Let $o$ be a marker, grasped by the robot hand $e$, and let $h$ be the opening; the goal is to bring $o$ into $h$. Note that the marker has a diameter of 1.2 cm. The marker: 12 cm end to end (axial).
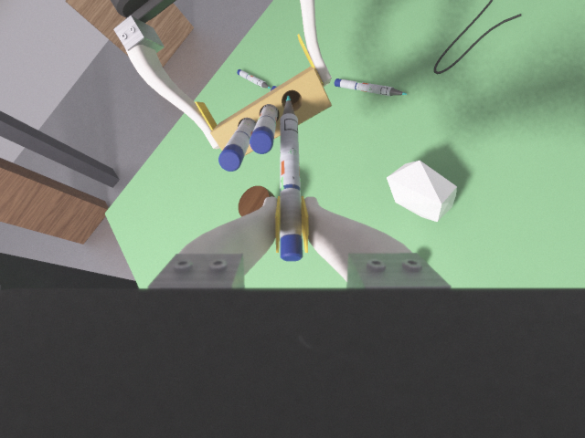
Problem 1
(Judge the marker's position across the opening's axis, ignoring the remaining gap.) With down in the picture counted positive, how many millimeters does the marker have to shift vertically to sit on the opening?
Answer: 3.5 mm
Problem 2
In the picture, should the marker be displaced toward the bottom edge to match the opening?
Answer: Yes
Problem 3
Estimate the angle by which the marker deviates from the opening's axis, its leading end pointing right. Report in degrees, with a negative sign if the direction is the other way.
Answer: -0.8
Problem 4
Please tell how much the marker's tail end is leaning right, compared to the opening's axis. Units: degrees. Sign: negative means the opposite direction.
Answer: +0.8
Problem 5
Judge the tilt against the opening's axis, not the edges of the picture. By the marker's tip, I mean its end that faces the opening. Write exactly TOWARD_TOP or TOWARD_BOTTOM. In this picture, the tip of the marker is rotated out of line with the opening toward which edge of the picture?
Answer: TOWARD_TOP
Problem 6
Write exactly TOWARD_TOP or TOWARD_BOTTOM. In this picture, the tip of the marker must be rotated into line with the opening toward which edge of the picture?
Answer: TOWARD_BOTTOM
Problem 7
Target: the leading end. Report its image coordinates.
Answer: [288, 96]
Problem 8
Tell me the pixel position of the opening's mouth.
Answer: [291, 101]
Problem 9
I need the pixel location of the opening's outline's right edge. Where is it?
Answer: [302, 101]
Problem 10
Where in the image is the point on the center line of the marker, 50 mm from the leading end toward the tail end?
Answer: [289, 152]
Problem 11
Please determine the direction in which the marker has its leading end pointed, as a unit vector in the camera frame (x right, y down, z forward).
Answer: [0.00, -0.89, 0.46]
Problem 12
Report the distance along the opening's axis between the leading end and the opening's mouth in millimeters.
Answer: Hard to tell from nearly end-on: roughly 0 to 15 mm. A side view would help.
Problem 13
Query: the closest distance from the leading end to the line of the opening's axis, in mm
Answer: 4.3 mm
